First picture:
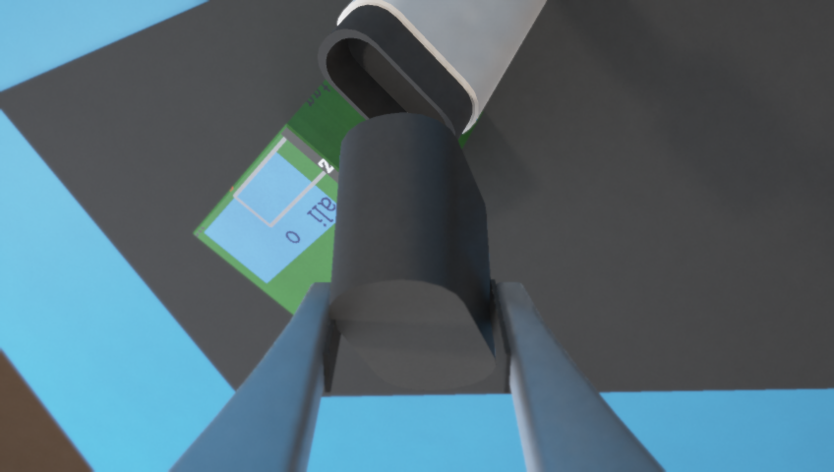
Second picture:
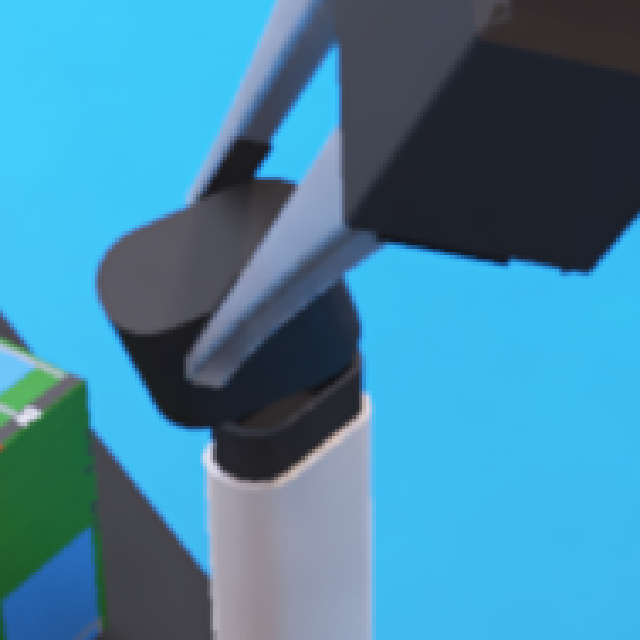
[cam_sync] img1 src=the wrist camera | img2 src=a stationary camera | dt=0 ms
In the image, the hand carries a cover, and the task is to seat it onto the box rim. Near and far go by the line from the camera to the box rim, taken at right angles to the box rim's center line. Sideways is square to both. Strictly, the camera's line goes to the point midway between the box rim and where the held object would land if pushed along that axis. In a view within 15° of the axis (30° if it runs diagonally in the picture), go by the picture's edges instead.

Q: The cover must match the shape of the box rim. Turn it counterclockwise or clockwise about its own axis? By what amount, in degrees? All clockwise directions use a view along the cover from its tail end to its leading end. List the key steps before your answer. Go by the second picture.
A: Across its leading end, its midline runs from [151, 399] to [358, 310]
Matched to the box rim, that would run from [186, 441] to [321, 271]
So it's rolled about 33° clockwise
Answer: Counterclockwise, 33 degrees
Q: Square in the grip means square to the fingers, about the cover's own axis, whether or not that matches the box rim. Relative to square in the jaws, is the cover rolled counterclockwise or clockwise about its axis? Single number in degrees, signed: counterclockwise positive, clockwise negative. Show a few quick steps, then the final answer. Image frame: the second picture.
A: Across its leading end, its midline runs from [151, 399] to [358, 310]
Square in the fingers, that would run from [146, 369] to [364, 340]
So it's rolled about 18° counterclockwise
Answer: 18
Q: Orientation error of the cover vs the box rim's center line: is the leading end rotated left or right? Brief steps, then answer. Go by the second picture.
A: Leading end at [255, 355]
30 mm back along its center line: [213, 265]
If it were straight, that would be at [249, 214]
The difference has a component of 37.3 px left
At about 5.92 px/mm, that's 37.3 / 5.92 = 6.3 mm
Its tail end leans asin(6.3 / 30) = 12° that way, so its leading end points right
Answer: Right
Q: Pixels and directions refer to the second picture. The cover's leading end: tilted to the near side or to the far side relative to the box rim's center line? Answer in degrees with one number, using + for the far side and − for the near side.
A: 21
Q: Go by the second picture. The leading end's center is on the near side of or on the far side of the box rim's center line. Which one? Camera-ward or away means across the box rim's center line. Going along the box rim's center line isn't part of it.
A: Near side
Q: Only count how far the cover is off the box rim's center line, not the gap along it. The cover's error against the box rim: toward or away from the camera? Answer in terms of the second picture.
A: Toward
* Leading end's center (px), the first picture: [416, 183]
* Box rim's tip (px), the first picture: [386, 99]
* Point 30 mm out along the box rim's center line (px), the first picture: [320, 186]
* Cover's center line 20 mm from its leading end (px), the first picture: [416, 272]
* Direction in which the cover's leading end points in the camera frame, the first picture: [0.00, -0.82, 0.57]
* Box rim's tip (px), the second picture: [287, 382]
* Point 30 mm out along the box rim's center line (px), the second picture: [283, 248]
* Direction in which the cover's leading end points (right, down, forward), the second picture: [0.20, 0.59, 0.78]
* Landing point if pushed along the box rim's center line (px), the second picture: [257, 429]
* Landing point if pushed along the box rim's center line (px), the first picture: [446, 134]
